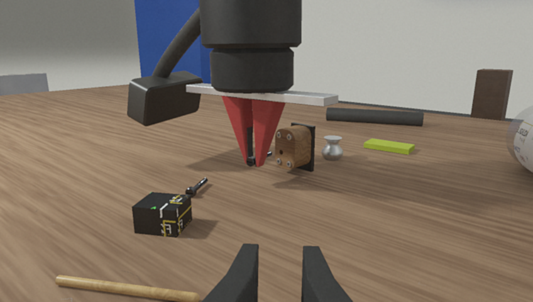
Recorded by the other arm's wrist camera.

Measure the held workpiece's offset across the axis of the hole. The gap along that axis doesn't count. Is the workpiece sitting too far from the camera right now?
No
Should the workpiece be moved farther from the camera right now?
Yes
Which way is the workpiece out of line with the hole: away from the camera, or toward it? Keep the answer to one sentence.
It is out of line toward the camera.
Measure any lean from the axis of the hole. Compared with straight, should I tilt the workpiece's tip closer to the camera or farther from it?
Closer to the camera.
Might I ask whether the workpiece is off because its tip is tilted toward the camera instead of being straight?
No
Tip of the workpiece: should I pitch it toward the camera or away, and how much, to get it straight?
Toward, 11°
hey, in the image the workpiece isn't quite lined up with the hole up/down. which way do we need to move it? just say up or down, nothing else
down
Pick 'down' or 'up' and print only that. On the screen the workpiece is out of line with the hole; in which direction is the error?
up
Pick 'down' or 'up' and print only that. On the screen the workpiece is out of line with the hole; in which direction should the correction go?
down
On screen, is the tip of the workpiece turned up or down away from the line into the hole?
up
